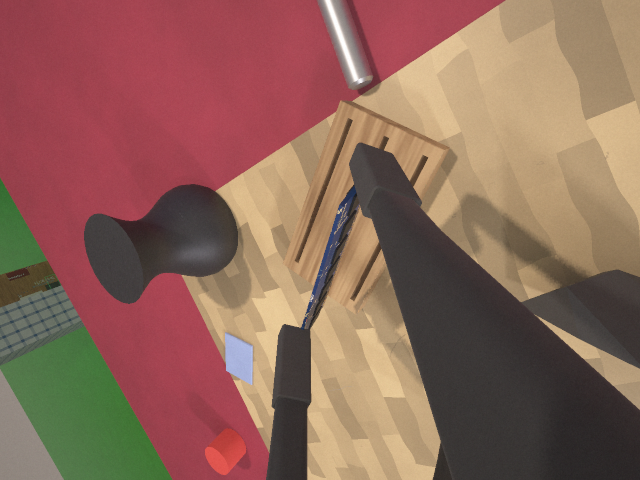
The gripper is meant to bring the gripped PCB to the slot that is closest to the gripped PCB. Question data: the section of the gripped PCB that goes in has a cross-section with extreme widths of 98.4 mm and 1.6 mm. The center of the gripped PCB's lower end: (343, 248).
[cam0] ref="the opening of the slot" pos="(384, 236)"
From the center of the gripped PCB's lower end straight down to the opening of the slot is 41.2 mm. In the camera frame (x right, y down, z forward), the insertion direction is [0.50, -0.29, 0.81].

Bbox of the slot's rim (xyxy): [350, 156, 427, 300]
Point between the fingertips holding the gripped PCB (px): (326, 259)
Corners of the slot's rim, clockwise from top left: (421, 156), (427, 159), (354, 300), (350, 297)
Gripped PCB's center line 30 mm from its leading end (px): (314, 291)
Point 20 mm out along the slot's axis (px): (370, 247)
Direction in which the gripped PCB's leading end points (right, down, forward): [0.45, -0.59, 0.67]
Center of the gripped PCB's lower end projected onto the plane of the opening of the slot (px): (375, 226)
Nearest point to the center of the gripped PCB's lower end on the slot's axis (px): (353, 261)

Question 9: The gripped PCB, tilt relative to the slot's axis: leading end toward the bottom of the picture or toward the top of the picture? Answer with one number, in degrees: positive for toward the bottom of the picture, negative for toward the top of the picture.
-19

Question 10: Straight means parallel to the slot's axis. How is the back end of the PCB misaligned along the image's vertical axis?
Tilted down

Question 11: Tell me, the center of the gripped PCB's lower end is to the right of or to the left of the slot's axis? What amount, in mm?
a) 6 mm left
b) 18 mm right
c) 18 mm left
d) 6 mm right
a

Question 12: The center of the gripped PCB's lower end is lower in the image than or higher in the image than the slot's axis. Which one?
Higher

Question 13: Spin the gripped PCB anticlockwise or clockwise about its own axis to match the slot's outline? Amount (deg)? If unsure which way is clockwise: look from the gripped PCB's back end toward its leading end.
Anticlockwise, 1 degree

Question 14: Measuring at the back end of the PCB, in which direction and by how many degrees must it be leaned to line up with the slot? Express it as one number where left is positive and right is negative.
+2°

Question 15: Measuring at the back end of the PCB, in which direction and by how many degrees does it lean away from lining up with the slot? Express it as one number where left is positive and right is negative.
-2°
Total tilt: 19 degrees
